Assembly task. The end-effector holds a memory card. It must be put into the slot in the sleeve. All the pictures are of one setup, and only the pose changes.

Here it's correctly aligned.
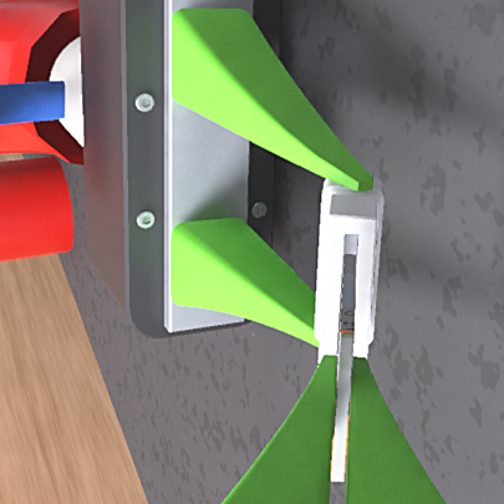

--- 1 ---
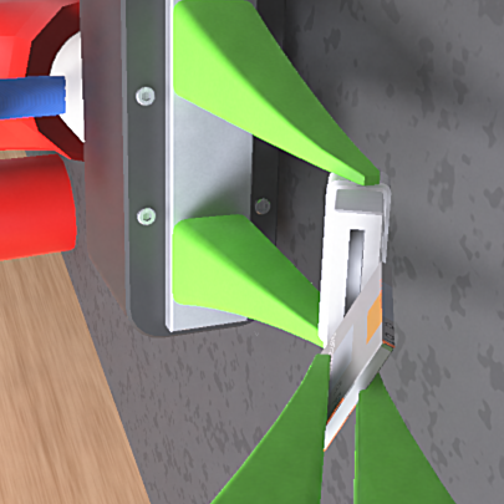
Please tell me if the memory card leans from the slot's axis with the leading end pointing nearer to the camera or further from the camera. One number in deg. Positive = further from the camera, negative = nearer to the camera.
0
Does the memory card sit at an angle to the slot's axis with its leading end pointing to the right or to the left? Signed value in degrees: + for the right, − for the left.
+1

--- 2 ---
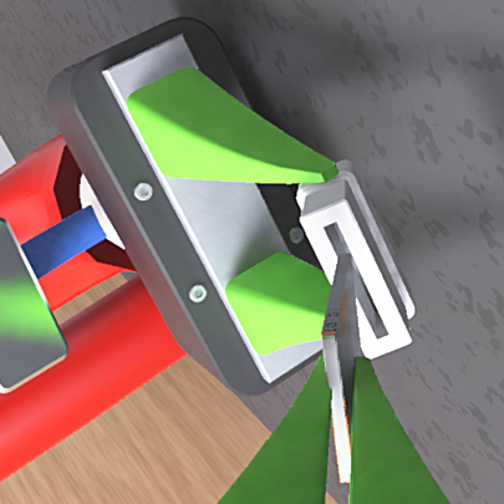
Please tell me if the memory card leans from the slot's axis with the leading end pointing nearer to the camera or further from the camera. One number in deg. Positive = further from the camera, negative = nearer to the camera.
0
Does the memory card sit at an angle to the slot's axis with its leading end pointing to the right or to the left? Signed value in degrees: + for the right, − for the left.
+3

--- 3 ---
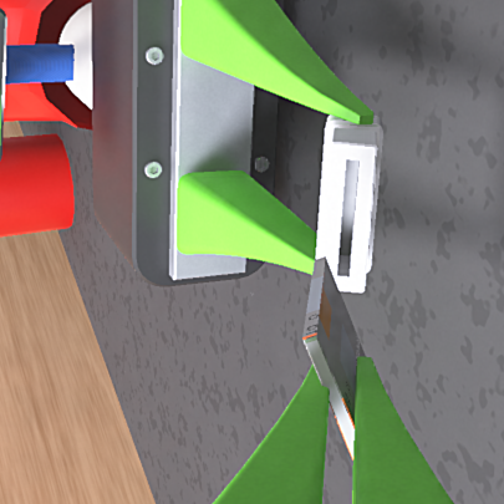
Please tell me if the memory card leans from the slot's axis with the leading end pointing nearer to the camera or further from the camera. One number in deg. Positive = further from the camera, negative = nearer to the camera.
0
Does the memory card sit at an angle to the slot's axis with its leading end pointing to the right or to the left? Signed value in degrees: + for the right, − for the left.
0

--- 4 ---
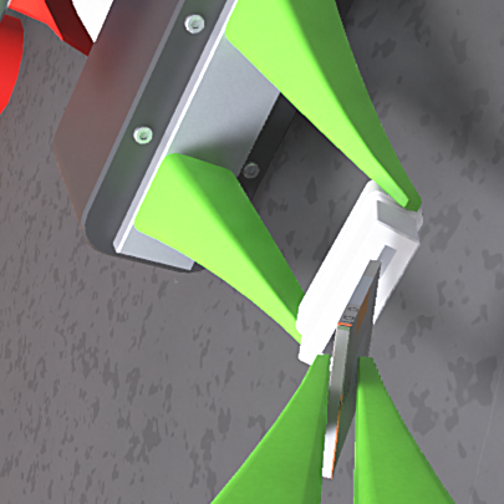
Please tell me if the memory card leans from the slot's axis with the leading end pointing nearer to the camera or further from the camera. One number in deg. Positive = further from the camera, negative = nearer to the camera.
+4
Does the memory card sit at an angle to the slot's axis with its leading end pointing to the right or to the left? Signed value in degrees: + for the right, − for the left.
+9
